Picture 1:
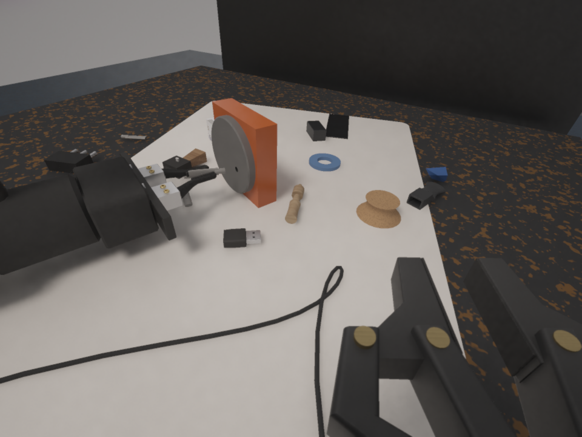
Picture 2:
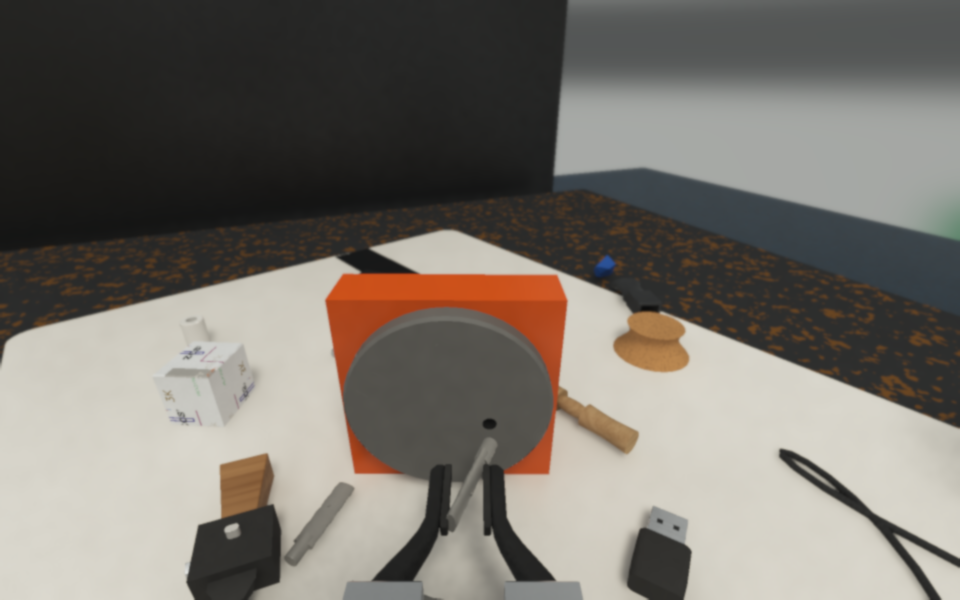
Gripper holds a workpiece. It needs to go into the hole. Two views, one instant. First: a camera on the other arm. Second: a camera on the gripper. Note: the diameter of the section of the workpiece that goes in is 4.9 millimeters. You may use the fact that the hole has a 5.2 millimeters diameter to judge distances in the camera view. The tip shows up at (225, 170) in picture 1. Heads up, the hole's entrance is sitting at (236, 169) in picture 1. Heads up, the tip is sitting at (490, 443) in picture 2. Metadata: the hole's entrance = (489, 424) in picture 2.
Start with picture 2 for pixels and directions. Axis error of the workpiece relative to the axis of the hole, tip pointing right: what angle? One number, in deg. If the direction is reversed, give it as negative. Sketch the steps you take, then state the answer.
Tip at (490, 443)
30 mm back along its center line: (452, 519)
If it were straight, that would be at (493, 525)
The difference has a component of 40.7 px left
At about 3.7 px/mm, that's 40.7 / 3.7 = 11.0 mm
Its tail end leans asin(11.0 / 30) = 22° that way, so its tip points right
Answer: 22
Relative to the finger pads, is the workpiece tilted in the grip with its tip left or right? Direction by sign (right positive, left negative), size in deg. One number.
22
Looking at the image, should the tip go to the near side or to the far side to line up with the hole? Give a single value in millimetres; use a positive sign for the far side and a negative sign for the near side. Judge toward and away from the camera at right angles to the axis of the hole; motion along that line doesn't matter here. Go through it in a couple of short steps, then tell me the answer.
Picture 2: tip at (490, 443), hole at (489, 424)
Picture 1: tip at (225, 170), hole at (236, 169)
Let g be the gap along the axis, d the offset away from picture 2's camera, and s the offset to the right in picture 2
s ≈ 0.1 mm
In picture 2 it looks 6.0 mm out along the axis: 0.67 g + 0.74 d = 6.0
In picture 1 it looks -1.9 mm across the axis (down is positive): 0.87 d + 0.5 s = -1.9
Solving: g = 11.4 mm, d = -2.2 mm
Answer: 2.2
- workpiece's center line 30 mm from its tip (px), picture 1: (190, 174)
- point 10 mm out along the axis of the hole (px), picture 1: (226, 172)
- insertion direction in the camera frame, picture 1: [0.80, -0.36, 0.49]
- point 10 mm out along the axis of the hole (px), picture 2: (490, 445)
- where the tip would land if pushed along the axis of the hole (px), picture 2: (489, 419)
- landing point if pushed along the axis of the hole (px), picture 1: (236, 167)
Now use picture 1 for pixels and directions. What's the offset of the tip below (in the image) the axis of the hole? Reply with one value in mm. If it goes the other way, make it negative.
-1.9
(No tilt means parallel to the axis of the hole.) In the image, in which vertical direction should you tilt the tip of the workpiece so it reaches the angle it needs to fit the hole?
Up
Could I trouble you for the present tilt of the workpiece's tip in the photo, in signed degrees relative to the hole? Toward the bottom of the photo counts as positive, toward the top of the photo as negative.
+11°
